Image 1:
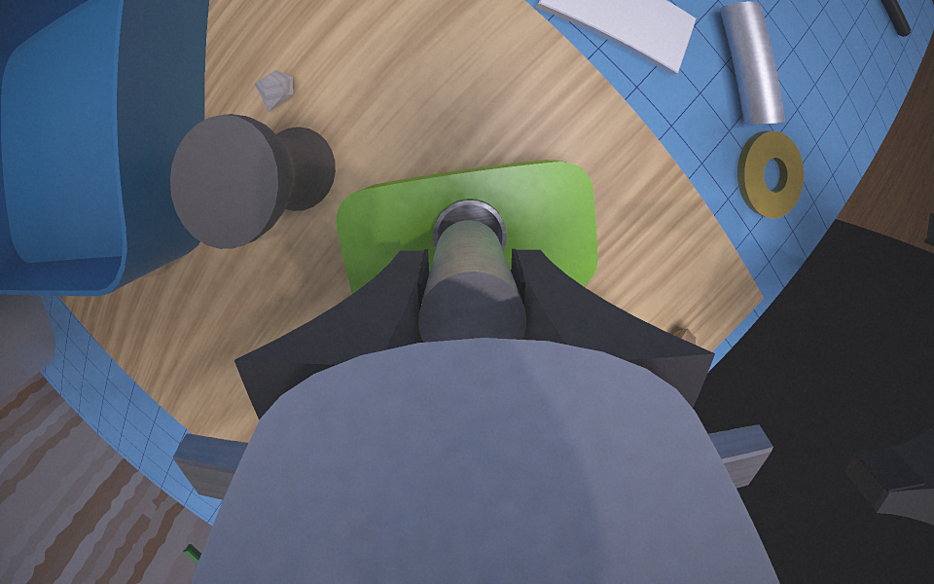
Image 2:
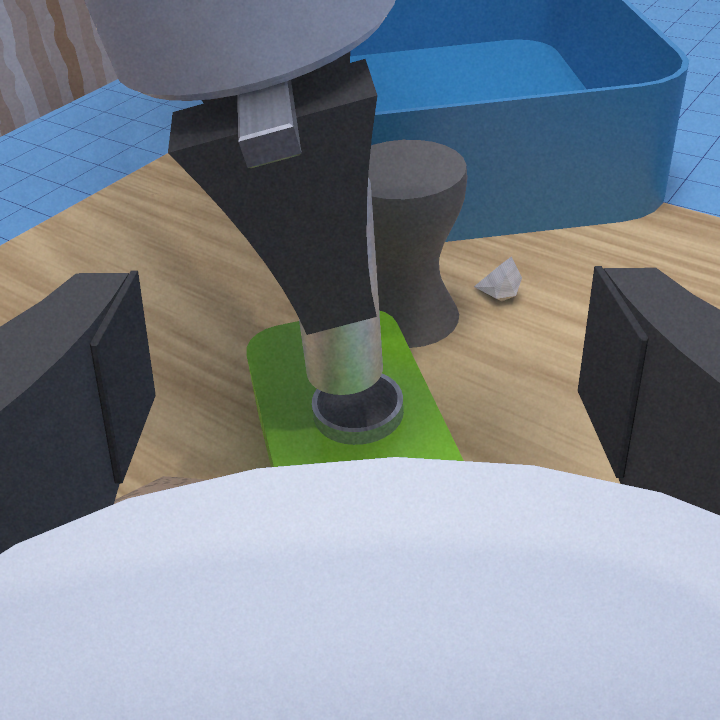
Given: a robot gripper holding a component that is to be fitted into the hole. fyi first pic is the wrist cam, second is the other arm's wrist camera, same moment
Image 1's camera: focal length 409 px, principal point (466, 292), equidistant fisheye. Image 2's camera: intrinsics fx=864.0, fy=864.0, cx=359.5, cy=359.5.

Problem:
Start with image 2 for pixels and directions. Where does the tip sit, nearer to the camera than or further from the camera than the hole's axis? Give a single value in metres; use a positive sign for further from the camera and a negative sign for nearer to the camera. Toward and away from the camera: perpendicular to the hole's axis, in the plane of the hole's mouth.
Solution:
0.0005
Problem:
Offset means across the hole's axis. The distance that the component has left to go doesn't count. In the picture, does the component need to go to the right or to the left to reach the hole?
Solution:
It needs to go to the right.
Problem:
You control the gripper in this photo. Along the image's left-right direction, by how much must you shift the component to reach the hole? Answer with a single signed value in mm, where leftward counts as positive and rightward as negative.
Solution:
-2.6 mm
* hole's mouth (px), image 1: (469, 237)
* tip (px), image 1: (468, 252)
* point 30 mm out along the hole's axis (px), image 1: (471, 259)
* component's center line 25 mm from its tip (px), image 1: (470, 275)
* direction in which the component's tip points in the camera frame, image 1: [-0.01, -0.34, 0.94]
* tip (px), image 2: (344, 369)
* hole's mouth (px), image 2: (357, 399)
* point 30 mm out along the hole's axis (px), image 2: (349, 315)
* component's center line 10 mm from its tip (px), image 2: (341, 340)
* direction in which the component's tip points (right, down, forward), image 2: [0.07, 0.76, 0.64]
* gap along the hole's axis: 0.0114 m
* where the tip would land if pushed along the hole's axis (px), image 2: (347, 399)
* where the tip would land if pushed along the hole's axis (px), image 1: (468, 244)
